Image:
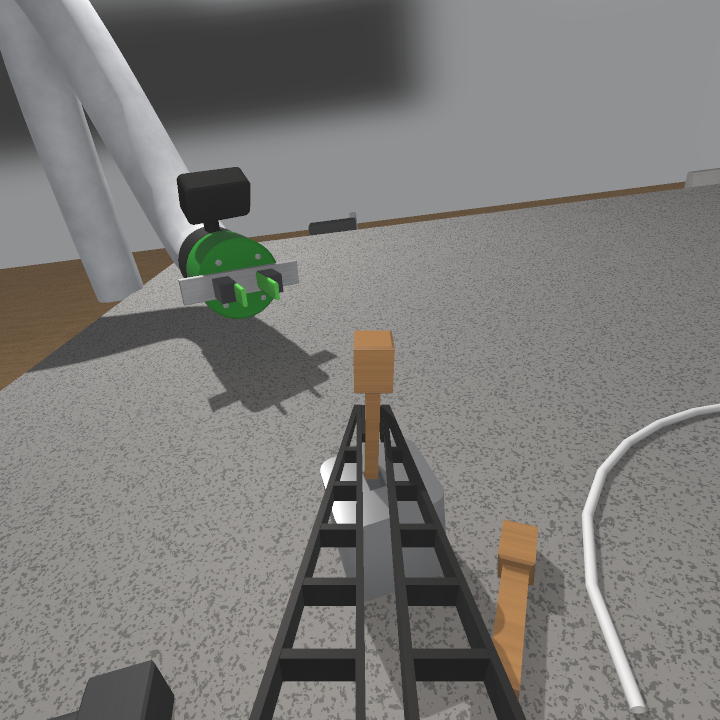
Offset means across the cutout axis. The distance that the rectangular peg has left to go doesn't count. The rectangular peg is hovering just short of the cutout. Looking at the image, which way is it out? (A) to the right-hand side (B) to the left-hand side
B
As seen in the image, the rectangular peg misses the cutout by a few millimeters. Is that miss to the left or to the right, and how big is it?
To the left, 1.1 mm
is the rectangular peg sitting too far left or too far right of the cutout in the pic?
too far left
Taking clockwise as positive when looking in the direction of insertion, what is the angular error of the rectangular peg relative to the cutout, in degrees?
16°
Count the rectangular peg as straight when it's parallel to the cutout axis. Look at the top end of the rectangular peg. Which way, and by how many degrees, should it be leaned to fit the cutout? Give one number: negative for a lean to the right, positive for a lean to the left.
+7°
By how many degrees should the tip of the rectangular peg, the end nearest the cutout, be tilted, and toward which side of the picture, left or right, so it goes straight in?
7° to the right
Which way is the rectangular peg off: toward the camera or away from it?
Away from the camera, 4.2 mm.
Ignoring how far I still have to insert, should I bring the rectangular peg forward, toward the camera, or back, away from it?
I should bring it forward.
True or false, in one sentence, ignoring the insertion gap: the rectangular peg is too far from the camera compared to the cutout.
True, it is too far from the camera.
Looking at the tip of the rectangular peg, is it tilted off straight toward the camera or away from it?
Away
